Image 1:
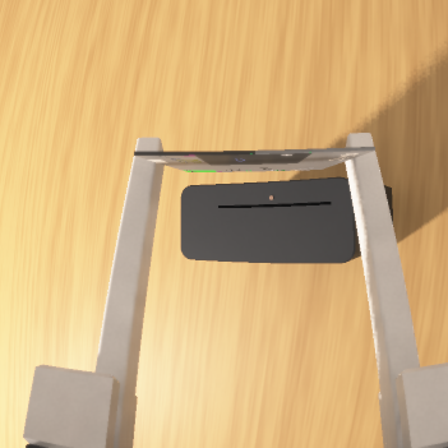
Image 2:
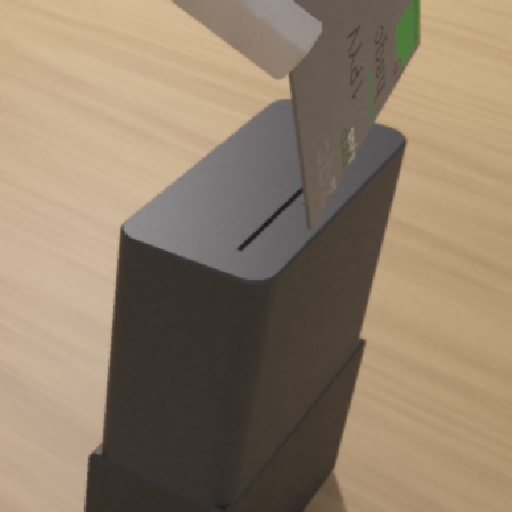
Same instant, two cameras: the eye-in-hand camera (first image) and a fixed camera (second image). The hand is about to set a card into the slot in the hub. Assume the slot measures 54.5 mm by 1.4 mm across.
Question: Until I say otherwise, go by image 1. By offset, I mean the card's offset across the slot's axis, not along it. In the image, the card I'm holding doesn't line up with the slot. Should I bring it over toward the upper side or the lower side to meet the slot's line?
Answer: lower
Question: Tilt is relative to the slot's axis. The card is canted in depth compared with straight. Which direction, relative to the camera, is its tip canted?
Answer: Away from the camera
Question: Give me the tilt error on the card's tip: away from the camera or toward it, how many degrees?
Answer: Away from the camera, 25°
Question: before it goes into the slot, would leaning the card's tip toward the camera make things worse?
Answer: no
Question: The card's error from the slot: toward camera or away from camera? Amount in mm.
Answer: Away from camera, 0.7 mm.
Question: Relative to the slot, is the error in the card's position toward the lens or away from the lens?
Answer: Away from the lens
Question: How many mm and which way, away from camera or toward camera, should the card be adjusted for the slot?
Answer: 0.7 mm toward the camera.
